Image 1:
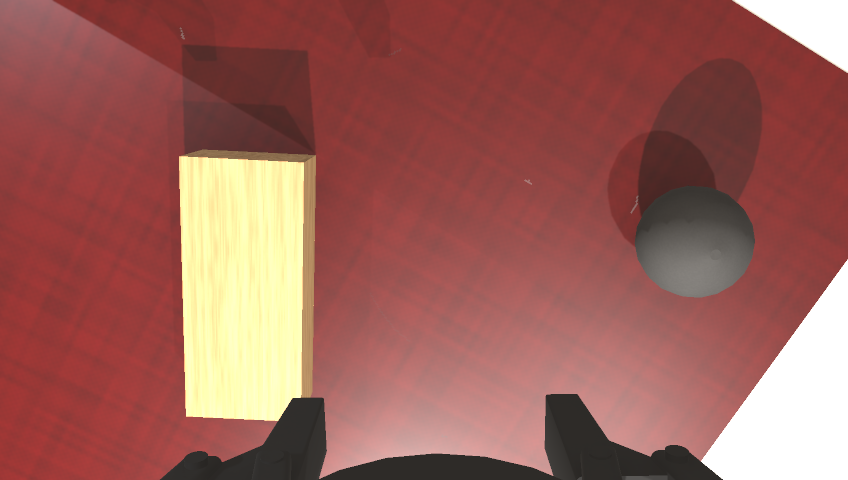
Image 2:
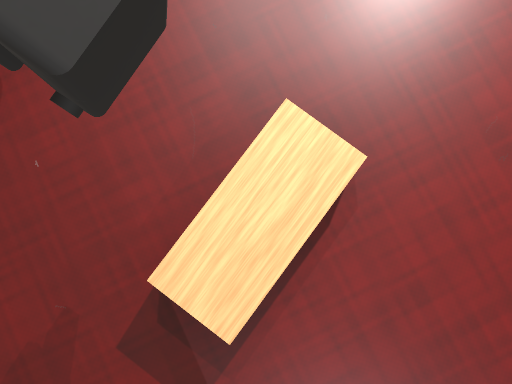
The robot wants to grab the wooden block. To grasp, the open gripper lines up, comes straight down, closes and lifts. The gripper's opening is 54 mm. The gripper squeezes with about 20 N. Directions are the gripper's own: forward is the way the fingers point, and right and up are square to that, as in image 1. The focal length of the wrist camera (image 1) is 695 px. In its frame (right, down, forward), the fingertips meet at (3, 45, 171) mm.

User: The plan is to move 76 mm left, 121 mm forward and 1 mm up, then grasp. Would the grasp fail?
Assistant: No.

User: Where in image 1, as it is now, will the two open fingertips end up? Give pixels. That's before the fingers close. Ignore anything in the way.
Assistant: (186, 286) and (315, 284)

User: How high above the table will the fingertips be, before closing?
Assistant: 15 mm

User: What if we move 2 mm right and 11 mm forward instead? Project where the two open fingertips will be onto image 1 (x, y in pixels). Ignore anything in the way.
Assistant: (338, 406) and (545, 403)

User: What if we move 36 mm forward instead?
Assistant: (343, 367) and (525, 364)

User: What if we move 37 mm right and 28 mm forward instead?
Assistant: (470, 376) and (660, 374)

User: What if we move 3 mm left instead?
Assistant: (312, 425) and (531, 422)

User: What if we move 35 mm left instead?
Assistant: (185, 427) and (404, 424)

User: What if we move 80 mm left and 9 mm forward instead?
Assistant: (22, 412) and (228, 409)

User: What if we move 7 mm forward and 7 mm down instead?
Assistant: (330, 438) and (540, 435)

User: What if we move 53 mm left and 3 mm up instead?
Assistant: (112, 418) and (331, 415)
